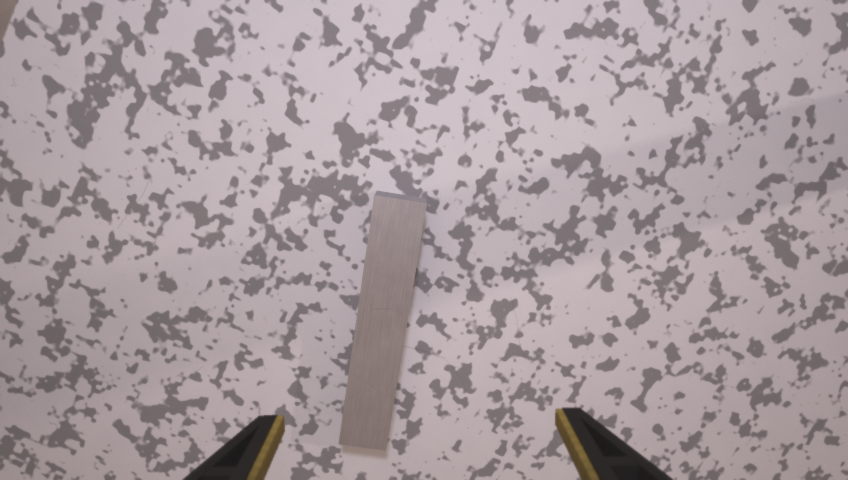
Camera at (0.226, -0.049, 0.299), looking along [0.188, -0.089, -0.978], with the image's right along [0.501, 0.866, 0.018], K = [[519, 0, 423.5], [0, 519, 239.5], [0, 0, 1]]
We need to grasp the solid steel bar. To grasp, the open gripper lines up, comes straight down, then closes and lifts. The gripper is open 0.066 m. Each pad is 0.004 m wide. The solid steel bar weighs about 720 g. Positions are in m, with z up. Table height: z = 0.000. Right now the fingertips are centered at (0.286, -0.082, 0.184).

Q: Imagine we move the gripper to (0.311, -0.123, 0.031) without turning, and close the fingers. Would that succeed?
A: No
